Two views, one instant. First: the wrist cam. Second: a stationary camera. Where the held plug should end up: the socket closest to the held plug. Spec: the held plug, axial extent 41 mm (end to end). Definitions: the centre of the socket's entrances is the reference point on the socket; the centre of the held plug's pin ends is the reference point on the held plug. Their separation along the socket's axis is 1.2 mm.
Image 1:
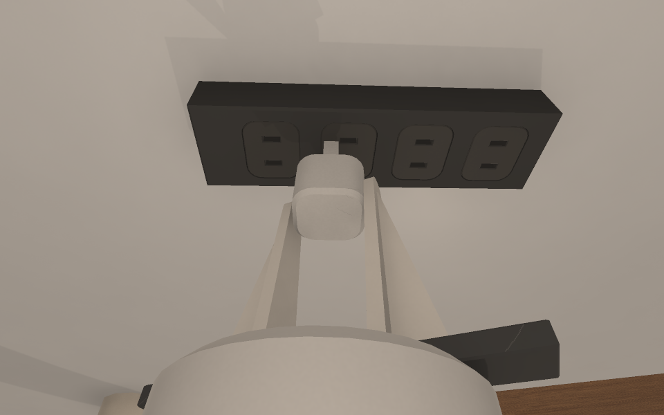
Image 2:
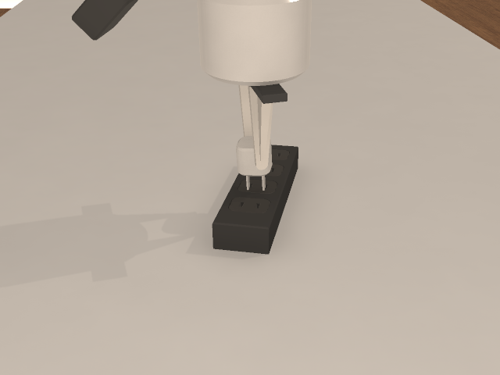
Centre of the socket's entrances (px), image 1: (347, 152)
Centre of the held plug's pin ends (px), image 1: (331, 154)
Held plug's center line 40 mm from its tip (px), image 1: (329, 216)
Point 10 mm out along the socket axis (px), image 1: (349, 166)
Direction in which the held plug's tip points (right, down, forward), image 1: [0.02, -0.67, 0.74]
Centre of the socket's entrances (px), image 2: (257, 186)
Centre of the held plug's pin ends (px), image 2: (256, 188)
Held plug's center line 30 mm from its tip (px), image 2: (254, 155)
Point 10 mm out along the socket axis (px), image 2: (257, 174)
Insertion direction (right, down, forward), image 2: [0.01, 0.90, 0.44]
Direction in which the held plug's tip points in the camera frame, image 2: [0.06, 0.88, 0.48]
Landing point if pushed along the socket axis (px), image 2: (256, 190)
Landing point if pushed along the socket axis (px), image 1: (331, 152)
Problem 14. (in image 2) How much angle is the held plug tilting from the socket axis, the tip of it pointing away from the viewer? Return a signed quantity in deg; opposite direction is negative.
2
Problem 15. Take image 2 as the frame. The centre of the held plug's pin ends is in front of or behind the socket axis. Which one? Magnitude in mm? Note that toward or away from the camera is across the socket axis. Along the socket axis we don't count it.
In front, 7.3 mm
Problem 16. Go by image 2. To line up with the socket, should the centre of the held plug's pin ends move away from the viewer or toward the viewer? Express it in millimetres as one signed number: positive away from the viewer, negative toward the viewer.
7.3
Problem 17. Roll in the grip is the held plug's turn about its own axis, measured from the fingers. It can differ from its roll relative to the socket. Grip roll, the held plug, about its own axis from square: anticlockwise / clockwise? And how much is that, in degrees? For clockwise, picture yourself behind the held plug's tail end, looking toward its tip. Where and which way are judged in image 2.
Clockwise, 24°
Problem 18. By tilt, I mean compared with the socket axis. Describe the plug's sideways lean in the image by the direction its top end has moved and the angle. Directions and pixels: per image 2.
Left, 3°
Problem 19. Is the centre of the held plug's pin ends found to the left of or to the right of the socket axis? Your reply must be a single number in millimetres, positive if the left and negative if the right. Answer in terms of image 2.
1.3
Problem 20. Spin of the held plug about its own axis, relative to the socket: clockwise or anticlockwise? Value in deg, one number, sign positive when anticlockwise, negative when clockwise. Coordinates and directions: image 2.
2
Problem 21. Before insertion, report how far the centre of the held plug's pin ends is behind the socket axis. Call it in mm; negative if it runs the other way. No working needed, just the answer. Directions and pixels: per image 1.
-0.7
